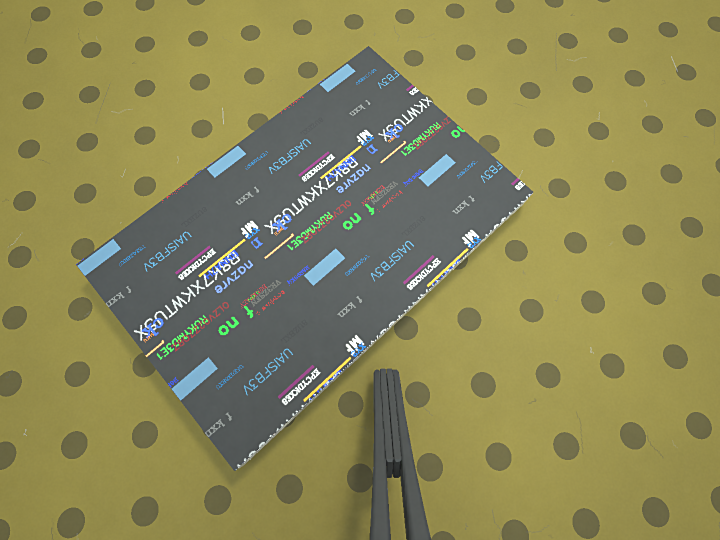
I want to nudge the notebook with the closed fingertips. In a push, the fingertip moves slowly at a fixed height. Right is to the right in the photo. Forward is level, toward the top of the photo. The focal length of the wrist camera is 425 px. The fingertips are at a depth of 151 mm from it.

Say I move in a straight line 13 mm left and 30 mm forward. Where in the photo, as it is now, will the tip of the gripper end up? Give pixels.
(349, 294)

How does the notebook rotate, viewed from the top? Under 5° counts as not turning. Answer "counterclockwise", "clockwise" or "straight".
straight

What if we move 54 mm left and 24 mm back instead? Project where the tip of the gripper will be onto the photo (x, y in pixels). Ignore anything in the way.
(228, 450)
